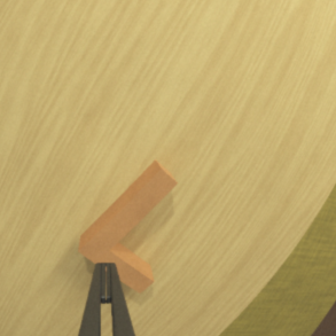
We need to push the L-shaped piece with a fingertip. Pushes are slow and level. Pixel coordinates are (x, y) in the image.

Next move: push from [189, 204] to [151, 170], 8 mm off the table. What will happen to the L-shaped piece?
It slides, and turns counterclockwise by about 20° (seen from above).
